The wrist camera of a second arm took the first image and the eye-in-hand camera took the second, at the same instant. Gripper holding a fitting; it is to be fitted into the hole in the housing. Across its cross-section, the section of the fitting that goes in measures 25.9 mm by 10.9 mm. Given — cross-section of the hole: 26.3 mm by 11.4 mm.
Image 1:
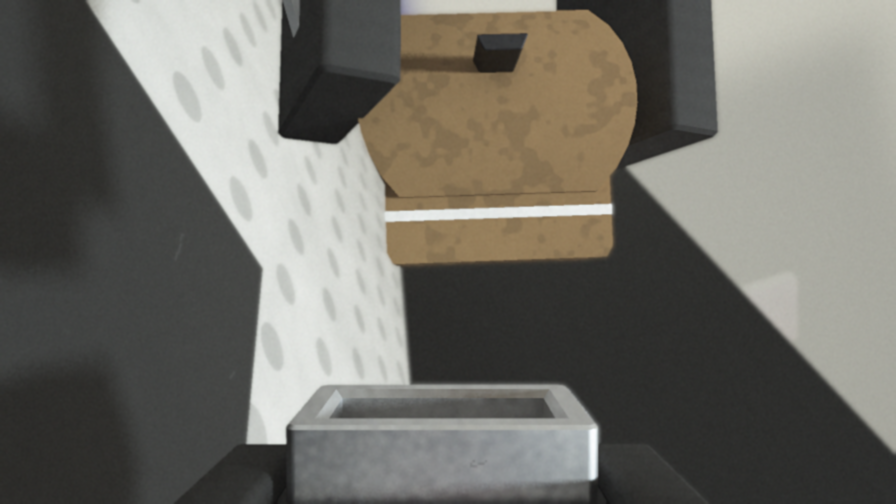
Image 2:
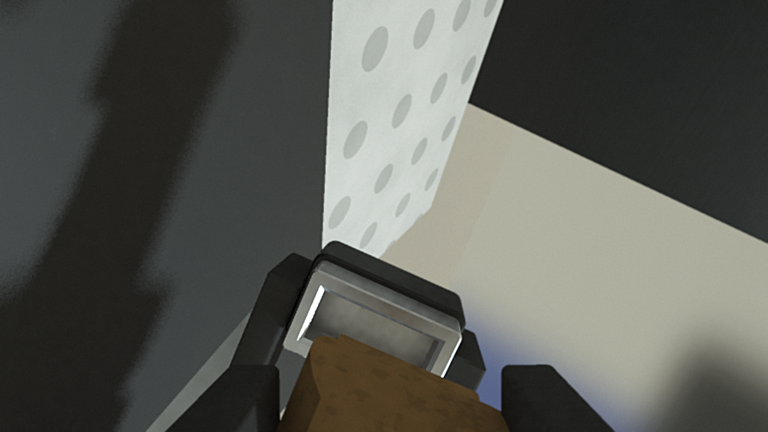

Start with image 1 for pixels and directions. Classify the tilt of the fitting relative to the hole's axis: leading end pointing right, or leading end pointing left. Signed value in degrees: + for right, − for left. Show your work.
Leading end at (495, 261)
20 mm back along its center line: (489, 100)
If it were straight, that would be at (496, 97)
The difference has a component of 6.4 px left
At about 8.16 px/mm, that's 6.4 / 8.16 = 0.8 mm
Its rear end leans asin(0.8 / 20) = 2° that way, so its leading end points right
Answer: 2

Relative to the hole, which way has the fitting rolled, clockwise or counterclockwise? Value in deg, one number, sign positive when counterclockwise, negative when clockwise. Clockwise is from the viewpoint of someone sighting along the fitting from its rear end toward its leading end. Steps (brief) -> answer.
Across its leading end, its midline runs from (395, 265) to (595, 258)
Matched to the hole, that would run from (395, 265) to (596, 258)
So it's rolled about 1° counterclockwise
Answer: 1

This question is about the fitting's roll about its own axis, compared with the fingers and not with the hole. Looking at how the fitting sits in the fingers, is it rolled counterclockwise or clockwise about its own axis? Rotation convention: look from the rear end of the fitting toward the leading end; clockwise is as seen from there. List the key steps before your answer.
Across its leading end, its midline runs from (395, 265) to (595, 258)
Square in the fingers, that would run from (401, 264) to (578, 260)
So it's rolled about 23° clockwise
Answer: clockwise

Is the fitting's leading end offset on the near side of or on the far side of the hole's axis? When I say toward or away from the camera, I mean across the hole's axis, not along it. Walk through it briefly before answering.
Image 1: leading end at (495, 261), hole at (442, 402)
Image 2: leading end at (396, 388), hole at (370, 341)
Let g be the gap along the axis, d the offset away from image 1's camera, and s the offset to the right in image 1
s ≈ 6.5 mm
In image 1 it looks 16.7 mm out along the axis: 0.97 g + 0.26 d - 0.01 s = 16.7
In image 2 it looks 6.8 mm out along the axis: 0.39 g - 0.9 d + 0.19 s = 6.8
Solving: g = 17.0 mm, d = 1.2 mm
Answer: far side

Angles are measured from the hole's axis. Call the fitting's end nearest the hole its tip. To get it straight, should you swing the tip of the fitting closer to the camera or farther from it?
farther

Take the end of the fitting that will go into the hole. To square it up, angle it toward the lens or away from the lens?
Away from the lens

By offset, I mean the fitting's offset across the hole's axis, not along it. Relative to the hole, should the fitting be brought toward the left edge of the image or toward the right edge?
It should be brought toward the left edge.

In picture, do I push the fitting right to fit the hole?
No
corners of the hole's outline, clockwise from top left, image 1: (342, 390), (543, 390), (559, 416), (325, 416)
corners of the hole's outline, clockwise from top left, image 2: (323, 291), (439, 343), (416, 390), (302, 339)
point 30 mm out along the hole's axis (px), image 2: (351, 416)
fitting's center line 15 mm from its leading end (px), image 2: (391, 428)
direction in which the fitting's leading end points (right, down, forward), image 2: [0.08, -0.07, 0.99]
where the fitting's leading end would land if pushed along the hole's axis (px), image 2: (400, 350)
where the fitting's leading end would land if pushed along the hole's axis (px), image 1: (495, 400)

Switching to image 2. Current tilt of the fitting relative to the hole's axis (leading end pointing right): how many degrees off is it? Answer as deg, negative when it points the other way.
1

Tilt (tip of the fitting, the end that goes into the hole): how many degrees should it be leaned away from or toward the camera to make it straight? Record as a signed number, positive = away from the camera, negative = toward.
-5°
